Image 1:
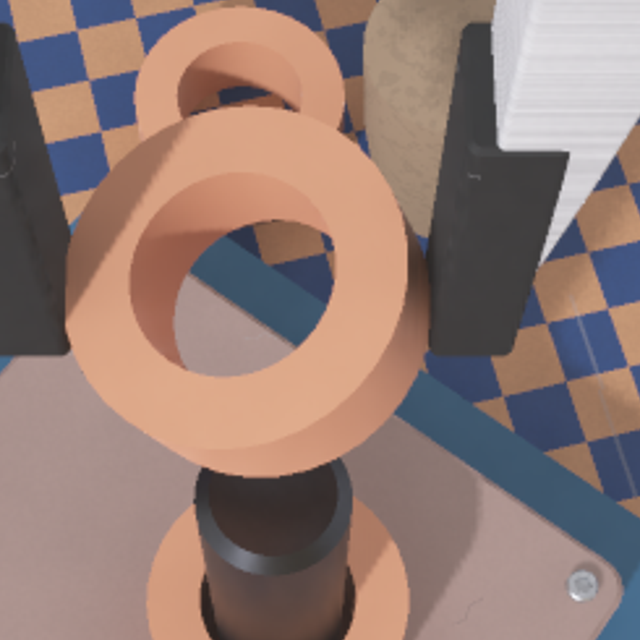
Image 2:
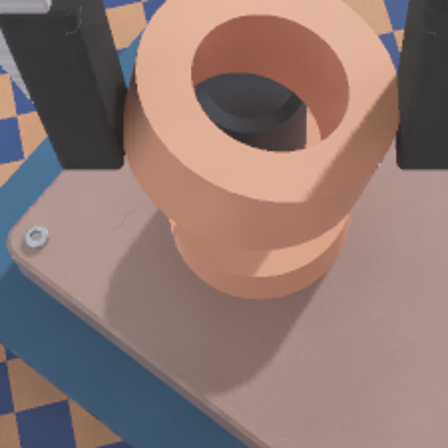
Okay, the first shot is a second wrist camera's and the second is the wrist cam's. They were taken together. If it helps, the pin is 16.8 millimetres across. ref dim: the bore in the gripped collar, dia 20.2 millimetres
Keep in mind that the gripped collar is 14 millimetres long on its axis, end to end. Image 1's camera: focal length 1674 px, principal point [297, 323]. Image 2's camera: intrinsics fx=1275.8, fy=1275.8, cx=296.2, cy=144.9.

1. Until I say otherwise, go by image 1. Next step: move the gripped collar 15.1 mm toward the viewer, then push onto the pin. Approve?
Not yet. Tilt the gripped collar's rear end 14.3° to the right and 6.4° away from the viewer, pivoting on its leading end. Then make that move, and push it straight on.
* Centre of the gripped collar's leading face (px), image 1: [268, 313]
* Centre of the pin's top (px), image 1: [273, 493]
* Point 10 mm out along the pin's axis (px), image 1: [271, 462]
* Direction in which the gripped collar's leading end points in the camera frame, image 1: [0.24, 0.27, 0.93]
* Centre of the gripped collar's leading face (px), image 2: [248, 136]
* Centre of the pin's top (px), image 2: [250, 76]
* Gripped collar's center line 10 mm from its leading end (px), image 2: [264, 96]
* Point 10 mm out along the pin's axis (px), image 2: [247, 44]
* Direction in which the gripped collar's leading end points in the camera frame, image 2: [-0.24, 0.49, 0.84]
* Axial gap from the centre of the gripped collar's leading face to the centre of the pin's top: 12.3 mm
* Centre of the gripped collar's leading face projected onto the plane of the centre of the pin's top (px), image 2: [251, 171]
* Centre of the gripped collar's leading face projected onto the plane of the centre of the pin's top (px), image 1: [270, 359]

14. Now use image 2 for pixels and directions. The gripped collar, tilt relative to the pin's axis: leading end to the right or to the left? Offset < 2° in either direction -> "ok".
Left
